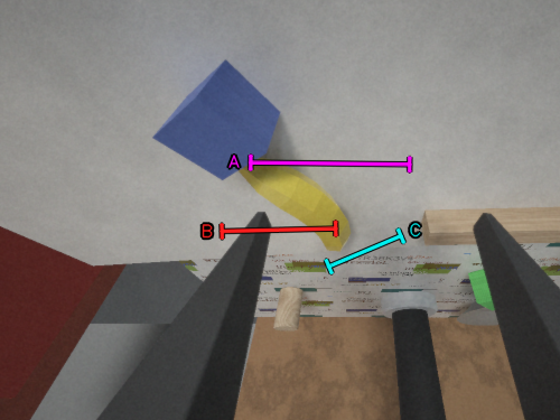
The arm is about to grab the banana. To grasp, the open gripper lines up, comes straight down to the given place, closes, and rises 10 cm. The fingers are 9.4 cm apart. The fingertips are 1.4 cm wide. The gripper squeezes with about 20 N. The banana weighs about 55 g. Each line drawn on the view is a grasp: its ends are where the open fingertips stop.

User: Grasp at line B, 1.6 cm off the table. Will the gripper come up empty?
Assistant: Yes
